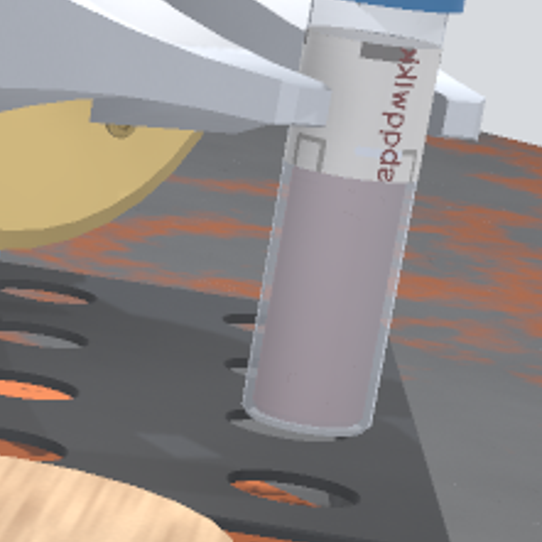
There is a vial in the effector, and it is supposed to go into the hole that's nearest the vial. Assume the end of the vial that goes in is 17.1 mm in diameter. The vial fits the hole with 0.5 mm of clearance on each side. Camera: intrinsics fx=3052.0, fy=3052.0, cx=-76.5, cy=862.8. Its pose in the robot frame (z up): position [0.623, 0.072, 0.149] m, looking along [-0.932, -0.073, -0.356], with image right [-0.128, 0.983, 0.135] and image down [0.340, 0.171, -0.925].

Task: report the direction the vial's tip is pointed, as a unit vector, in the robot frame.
[0.00, 0.00, -1.00]

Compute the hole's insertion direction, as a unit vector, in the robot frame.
[0.00, 0.00, -1.00]

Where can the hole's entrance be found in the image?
(293, 488)

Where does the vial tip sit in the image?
(305, 421)

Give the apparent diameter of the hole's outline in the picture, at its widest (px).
137

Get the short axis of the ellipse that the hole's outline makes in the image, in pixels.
31

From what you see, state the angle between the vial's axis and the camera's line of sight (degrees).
78

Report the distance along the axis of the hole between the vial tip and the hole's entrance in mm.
9.0 mm

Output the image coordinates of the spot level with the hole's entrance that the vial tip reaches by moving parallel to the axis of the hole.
(293, 487)

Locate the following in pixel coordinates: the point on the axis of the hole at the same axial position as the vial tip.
(305, 421)

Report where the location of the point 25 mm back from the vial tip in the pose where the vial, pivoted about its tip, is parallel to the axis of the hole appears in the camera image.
(340, 229)
